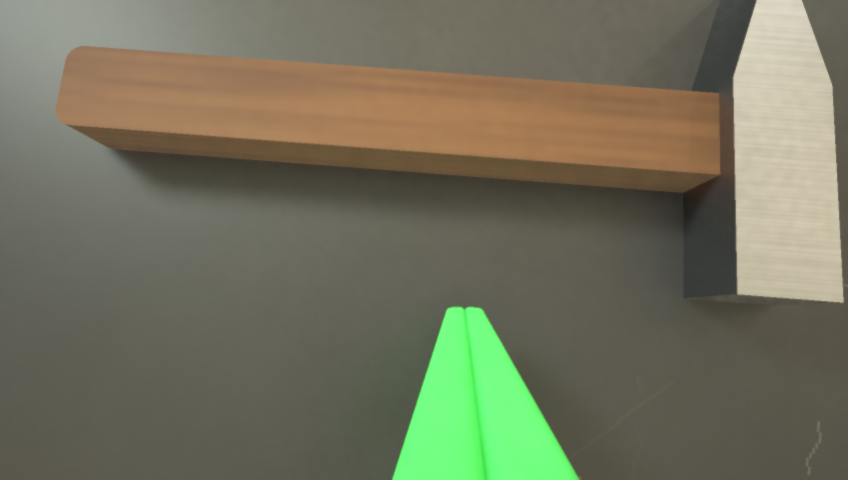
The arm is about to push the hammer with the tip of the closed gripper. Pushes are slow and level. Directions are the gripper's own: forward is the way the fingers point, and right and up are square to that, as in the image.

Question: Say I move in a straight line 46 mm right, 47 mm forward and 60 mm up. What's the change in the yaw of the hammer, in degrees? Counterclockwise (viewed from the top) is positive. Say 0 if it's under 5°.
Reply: -45

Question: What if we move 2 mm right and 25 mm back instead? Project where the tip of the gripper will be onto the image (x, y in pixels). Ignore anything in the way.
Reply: (480, 397)
